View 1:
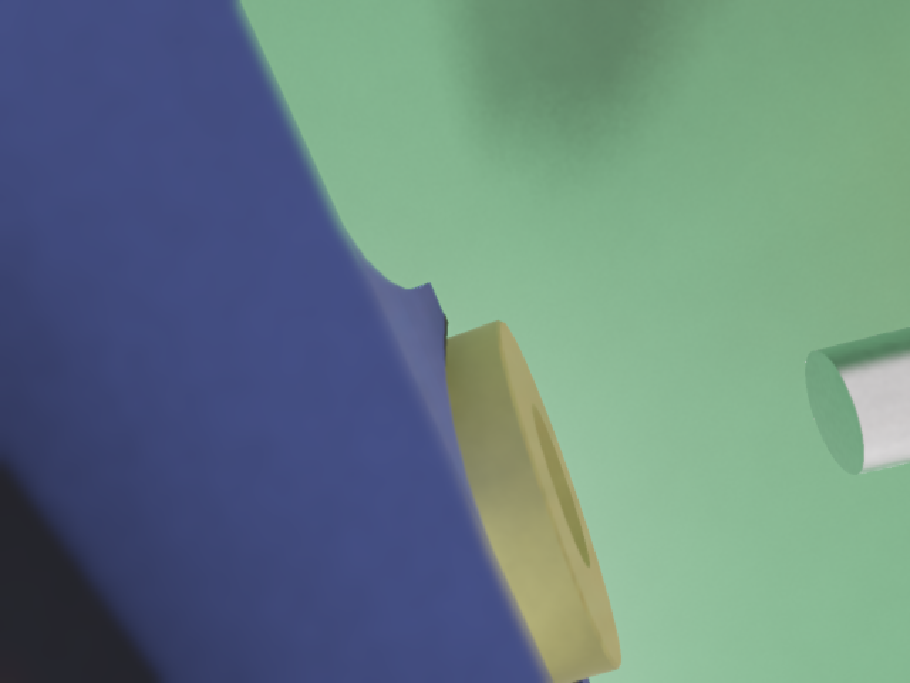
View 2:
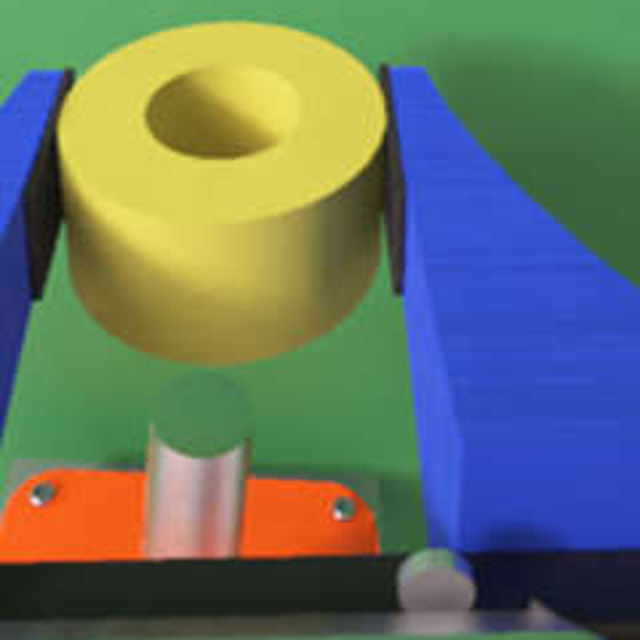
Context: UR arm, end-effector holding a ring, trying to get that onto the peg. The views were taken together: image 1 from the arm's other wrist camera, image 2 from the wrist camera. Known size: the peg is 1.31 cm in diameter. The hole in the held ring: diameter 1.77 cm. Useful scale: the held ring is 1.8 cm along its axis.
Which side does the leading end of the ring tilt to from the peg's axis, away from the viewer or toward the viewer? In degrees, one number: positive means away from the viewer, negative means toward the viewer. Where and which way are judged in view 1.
-2
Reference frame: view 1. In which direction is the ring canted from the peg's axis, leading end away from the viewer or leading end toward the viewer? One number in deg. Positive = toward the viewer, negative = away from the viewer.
2
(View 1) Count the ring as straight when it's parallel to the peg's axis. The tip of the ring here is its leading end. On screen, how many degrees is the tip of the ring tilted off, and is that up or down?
5°, up
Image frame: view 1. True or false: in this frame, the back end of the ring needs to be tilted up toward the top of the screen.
True
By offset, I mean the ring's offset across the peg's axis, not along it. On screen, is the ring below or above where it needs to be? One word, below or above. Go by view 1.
below
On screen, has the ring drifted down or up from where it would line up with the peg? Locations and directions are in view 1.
Down
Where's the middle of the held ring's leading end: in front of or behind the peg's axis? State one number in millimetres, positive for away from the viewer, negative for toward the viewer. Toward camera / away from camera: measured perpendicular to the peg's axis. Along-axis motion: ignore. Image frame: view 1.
-2.8
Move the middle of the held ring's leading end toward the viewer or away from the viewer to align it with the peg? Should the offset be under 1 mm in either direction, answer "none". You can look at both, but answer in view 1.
away
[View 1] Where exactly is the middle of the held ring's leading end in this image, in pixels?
[560, 483]
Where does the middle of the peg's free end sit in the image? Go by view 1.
[832, 412]
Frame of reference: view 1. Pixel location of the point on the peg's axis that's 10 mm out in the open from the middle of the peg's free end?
[734, 435]
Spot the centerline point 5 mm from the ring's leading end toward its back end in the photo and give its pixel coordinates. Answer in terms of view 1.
[515, 497]
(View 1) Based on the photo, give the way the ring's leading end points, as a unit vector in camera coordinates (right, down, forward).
[0.93, -0.34, -0.15]
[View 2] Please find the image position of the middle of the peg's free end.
[203, 412]
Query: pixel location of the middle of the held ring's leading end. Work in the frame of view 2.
[226, 240]
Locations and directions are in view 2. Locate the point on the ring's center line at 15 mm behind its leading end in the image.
[223, 130]
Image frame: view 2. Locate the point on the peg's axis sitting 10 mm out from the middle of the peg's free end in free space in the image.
[208, 349]
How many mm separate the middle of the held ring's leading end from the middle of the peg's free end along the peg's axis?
28.7 mm
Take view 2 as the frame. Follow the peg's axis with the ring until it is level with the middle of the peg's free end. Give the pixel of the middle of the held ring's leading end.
[209, 431]
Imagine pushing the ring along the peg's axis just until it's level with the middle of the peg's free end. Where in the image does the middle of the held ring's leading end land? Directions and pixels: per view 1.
[843, 416]
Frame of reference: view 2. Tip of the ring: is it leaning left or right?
Right.
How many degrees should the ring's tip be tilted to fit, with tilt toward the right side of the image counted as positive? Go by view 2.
-5°
